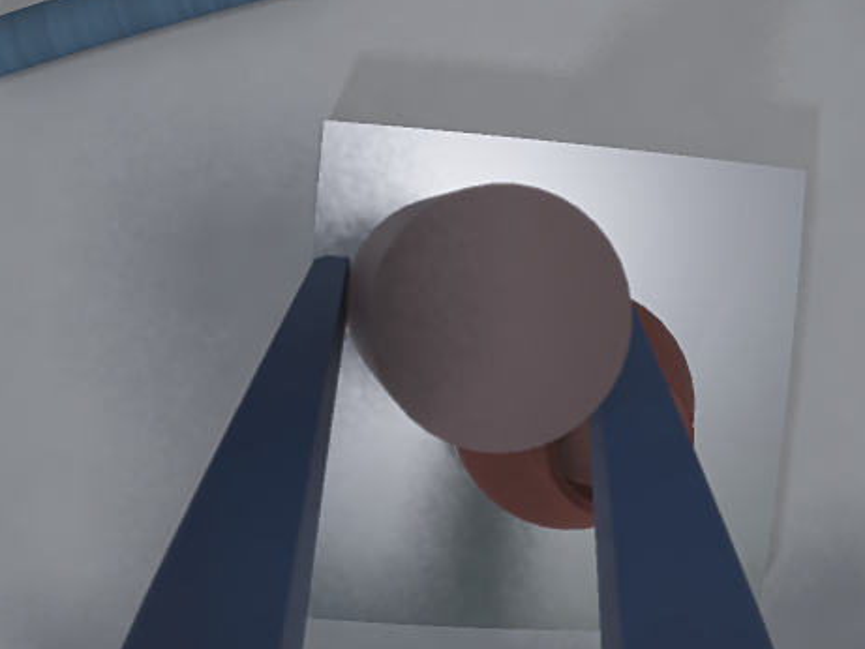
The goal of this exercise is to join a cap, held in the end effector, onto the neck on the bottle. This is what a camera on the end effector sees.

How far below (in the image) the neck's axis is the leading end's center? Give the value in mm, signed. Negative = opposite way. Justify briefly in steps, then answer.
Leading end at [449, 301], neck at [620, 444]
Gap along the axis ≈ 6.0 mm
Pushed straight on, it lands at [446, 299]
Its miss has a component of 148.6 px up in the image
Scale that way ≈ 6.91 px/mm
Offset = 148.6 / 6.91 = 21.5 mm
Final answer: -21.5

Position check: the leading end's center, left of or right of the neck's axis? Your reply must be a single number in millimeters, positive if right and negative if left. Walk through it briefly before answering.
Leading end at [449, 301], neck at [620, 444]
Gap along the axis ≈ 6.0 mm
Pushed straight on, it lands at [446, 299]
Its miss has a component of 175.6 px left
Scale that way ≈ 6.88 px/mm
Offset = 175.6 / 6.88 = 25.5 mm
Final answer: -25.5

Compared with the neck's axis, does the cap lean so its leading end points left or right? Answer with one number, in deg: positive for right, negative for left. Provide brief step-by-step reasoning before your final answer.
Leading end at [449, 301]
30 mm back along its center line: [500, 318]
If it were straight, that would be at [472, 315]
The difference has a component of 28.0 px right
At about 9.38 px/mm, that's 28.0 / 9.38 = 3.0 mm
Its tail end leans asin(3.0 / 30) = 6° that way, so its leading end points left
Final answer: -6

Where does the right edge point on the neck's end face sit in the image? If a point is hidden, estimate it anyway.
[692, 441]

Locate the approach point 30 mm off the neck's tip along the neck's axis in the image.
[682, 491]
